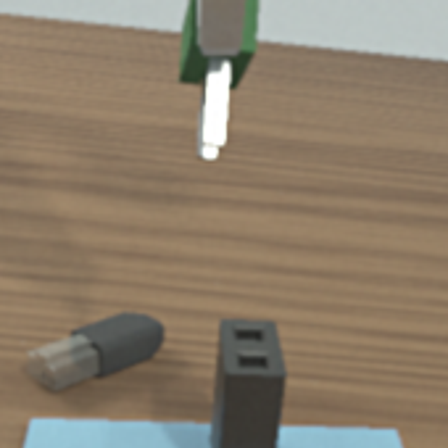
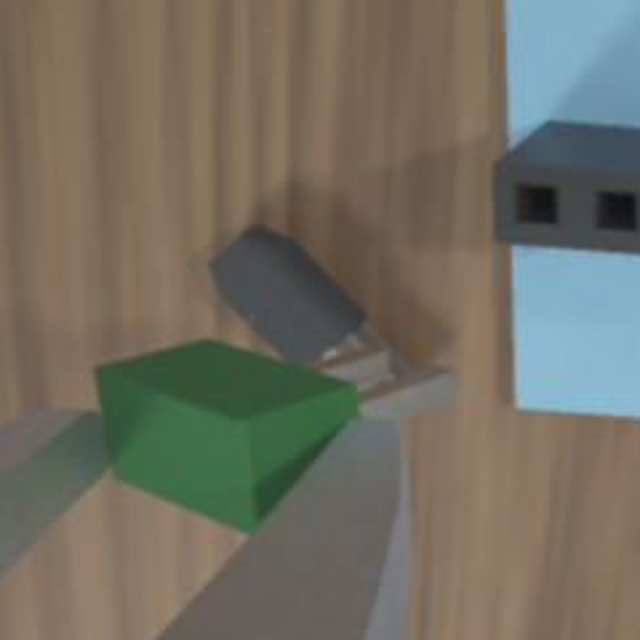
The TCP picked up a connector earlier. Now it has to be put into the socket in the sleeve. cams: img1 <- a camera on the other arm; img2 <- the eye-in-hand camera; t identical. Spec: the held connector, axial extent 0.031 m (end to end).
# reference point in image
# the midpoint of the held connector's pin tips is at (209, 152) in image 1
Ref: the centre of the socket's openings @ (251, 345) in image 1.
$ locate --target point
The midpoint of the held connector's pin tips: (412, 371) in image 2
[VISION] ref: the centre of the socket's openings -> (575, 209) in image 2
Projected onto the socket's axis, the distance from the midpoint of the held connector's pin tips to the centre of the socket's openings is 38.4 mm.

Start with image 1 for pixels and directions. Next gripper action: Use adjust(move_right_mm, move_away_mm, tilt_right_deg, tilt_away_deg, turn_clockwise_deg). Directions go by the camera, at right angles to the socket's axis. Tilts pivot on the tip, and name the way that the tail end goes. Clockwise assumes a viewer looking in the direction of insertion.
adjust(12.4, -11.0, 1, -30, 3)
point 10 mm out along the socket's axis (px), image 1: (256, 303)
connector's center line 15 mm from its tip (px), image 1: (214, 80)
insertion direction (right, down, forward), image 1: [-0.10, 0.89, 0.45]
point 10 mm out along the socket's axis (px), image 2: (560, 227)
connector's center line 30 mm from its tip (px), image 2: (179, 450)
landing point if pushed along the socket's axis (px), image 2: (496, 275)
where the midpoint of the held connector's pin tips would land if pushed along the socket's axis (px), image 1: (197, 317)
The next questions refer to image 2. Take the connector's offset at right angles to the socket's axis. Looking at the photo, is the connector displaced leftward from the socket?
Yes
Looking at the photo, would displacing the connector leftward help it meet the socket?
No
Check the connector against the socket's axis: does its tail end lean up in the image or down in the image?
up
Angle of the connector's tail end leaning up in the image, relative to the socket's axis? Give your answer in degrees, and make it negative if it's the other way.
+4
